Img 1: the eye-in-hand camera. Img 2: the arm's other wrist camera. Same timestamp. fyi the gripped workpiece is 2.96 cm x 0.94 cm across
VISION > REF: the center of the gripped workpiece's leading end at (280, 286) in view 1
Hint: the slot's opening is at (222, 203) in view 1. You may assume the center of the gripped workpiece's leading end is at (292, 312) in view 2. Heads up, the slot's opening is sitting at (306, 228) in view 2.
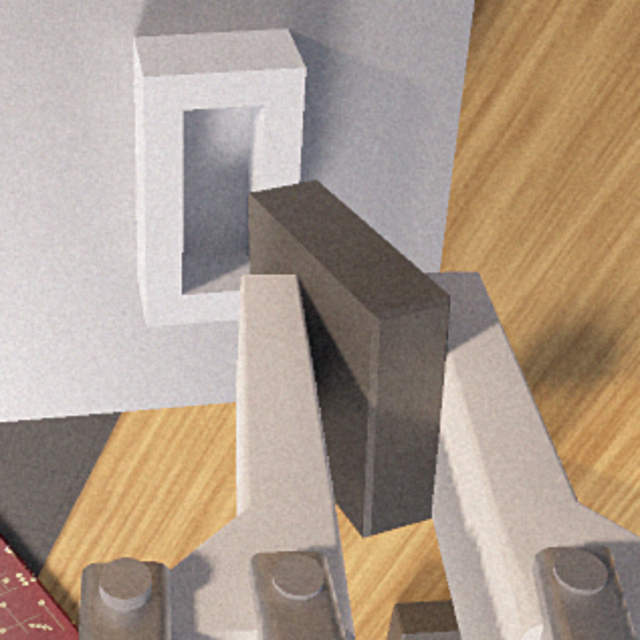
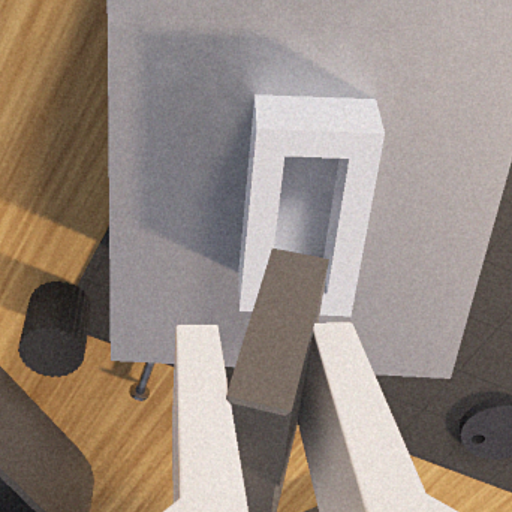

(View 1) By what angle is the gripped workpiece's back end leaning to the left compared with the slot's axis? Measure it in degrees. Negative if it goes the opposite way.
-15
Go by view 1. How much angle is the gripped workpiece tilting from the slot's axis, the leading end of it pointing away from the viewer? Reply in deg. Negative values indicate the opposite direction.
3
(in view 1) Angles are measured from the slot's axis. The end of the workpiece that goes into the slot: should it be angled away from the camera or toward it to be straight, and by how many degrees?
Toward the camera, 3°
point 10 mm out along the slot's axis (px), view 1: (233, 242)
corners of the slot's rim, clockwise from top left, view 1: (182, 110), (265, 105), (257, 289), (182, 295)
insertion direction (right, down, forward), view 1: [-0.12, -0.53, 0.84]
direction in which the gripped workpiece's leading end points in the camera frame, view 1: [-0.35, -0.39, 0.85]
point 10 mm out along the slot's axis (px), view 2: (310, 260)
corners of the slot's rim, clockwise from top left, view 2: (284, 156), (349, 158), (327, 294), (268, 291)
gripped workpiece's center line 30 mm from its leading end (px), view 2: (255, 449)
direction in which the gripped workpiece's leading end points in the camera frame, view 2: [0.31, -0.67, 0.68]
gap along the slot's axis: 23.3 mm
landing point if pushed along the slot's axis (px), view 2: (285, 234)
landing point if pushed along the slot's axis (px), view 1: (249, 192)
